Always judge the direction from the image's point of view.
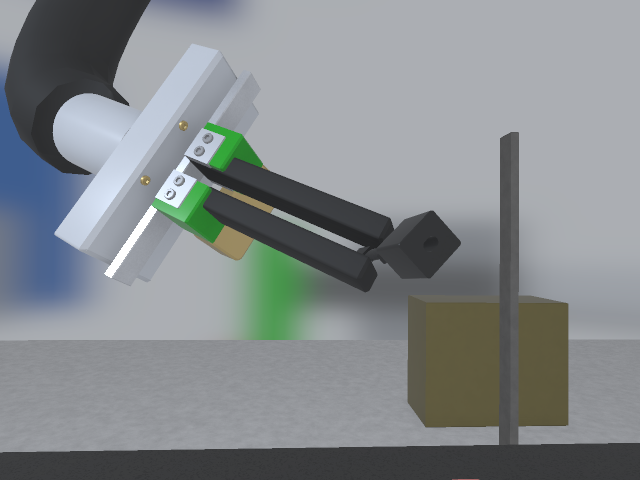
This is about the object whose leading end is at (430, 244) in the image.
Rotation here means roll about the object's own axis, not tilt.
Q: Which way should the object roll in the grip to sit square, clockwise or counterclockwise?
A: Counterclockwise
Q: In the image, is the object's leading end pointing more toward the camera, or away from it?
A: Toward
